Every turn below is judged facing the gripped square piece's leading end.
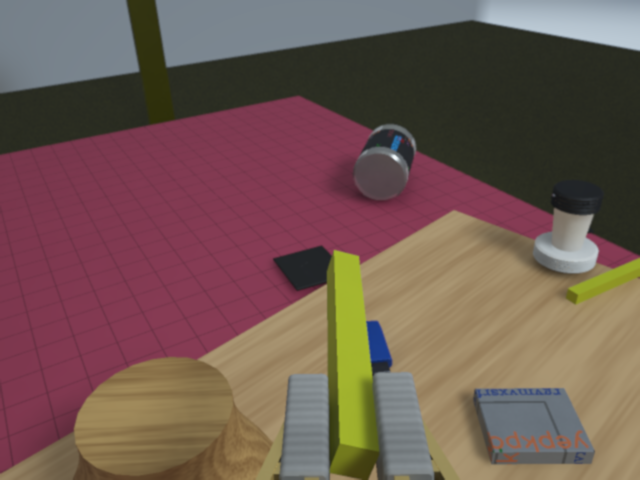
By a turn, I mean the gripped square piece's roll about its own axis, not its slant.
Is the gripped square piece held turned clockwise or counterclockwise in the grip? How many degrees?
17° counterclockwise
